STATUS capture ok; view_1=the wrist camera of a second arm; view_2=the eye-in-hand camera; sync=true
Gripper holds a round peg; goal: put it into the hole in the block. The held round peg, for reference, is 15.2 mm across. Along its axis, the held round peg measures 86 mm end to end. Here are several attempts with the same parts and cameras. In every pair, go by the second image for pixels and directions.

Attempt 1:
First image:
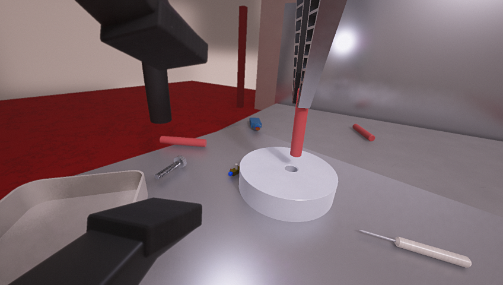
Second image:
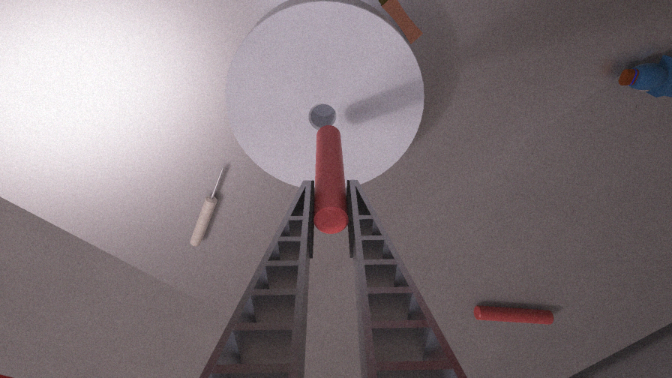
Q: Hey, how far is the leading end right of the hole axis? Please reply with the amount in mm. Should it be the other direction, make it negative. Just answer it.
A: 3.2
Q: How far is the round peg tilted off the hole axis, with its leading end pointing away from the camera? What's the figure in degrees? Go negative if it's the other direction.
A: 1.3
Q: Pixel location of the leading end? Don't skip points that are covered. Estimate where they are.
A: (328, 135)
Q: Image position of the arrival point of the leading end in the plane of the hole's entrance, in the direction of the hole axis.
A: (328, 123)

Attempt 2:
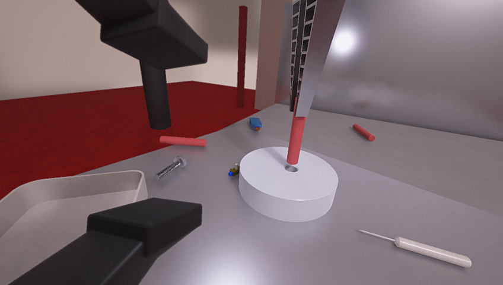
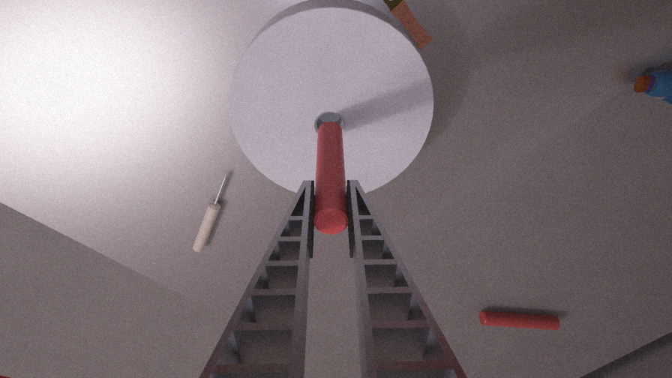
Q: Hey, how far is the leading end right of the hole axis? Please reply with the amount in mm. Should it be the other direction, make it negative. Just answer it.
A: 0.0
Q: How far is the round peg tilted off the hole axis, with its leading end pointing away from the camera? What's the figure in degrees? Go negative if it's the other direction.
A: 0.0
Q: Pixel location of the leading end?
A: (329, 131)
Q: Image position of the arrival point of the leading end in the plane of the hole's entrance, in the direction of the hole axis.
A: (329, 125)

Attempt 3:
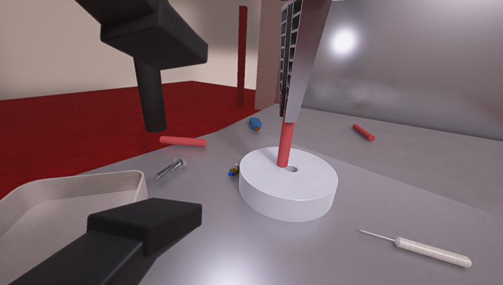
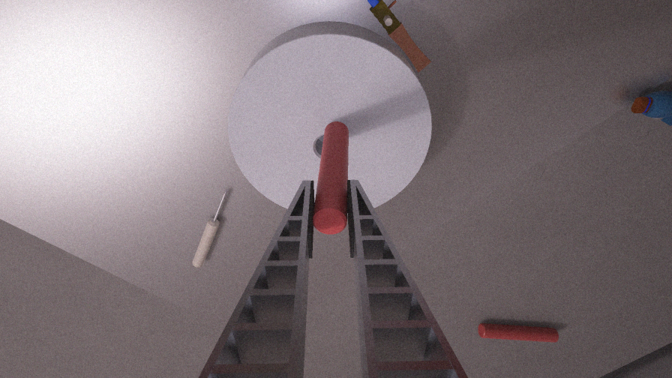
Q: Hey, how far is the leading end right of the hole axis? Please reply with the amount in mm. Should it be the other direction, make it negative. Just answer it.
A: 5.4
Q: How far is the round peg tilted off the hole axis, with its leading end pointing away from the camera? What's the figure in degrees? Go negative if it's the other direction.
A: 0.0
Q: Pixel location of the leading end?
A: (336, 131)
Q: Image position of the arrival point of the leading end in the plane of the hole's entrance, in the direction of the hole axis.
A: (336, 130)

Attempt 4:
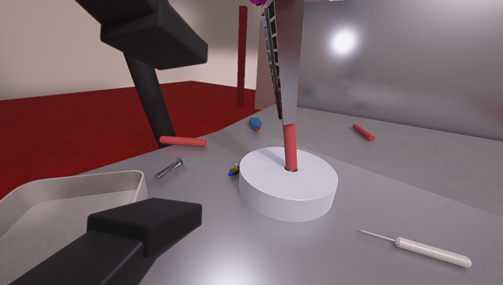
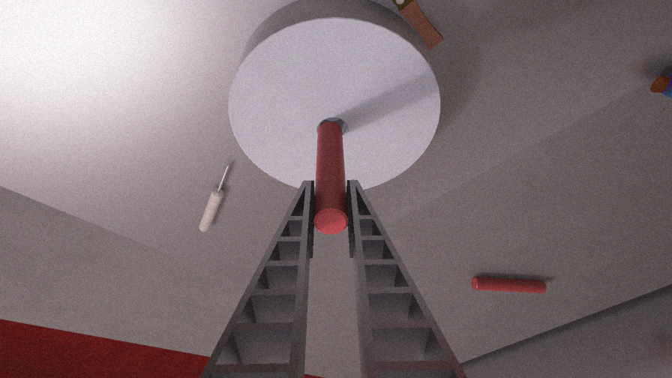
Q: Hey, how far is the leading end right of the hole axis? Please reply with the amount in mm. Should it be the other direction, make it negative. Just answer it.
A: -1.8
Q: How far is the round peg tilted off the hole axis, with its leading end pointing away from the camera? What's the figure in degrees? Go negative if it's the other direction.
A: 11.3
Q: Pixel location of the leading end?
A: (329, 131)
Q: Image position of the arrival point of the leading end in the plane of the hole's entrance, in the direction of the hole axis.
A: (329, 129)

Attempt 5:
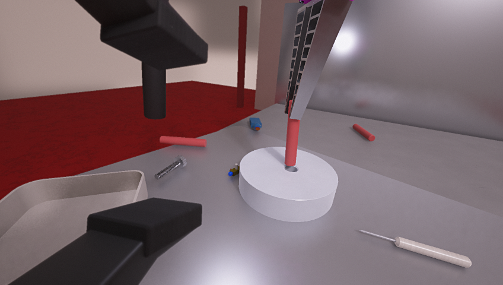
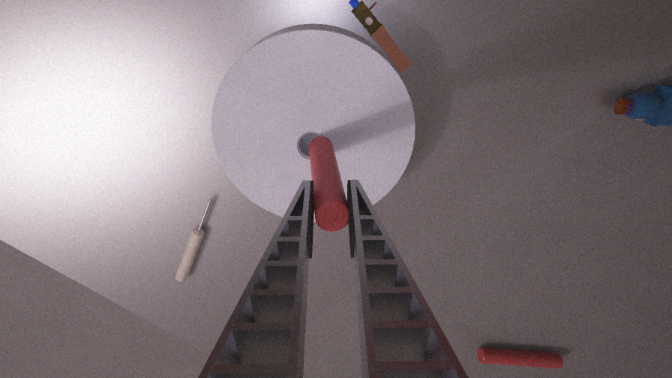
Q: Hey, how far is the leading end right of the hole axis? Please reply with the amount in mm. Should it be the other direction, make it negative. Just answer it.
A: 5.4
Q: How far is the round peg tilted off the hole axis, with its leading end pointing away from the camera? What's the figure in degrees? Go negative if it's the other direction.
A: 2.5
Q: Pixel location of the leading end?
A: (320, 146)
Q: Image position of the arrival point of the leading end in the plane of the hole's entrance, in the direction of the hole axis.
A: (320, 145)

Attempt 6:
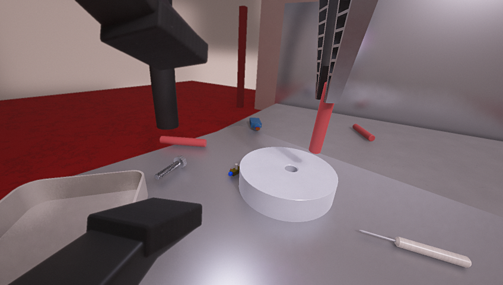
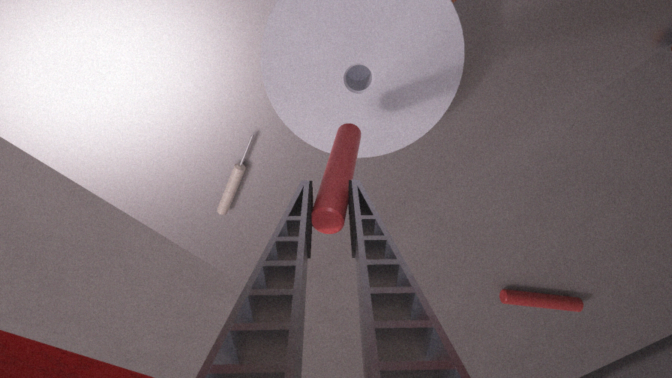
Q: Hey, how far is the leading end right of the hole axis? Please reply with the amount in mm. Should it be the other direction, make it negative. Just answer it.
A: -7.2
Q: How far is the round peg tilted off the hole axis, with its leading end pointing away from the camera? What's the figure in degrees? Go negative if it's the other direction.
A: 0.9
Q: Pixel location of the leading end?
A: (349, 133)
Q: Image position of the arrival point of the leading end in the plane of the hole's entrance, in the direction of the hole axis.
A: (349, 114)
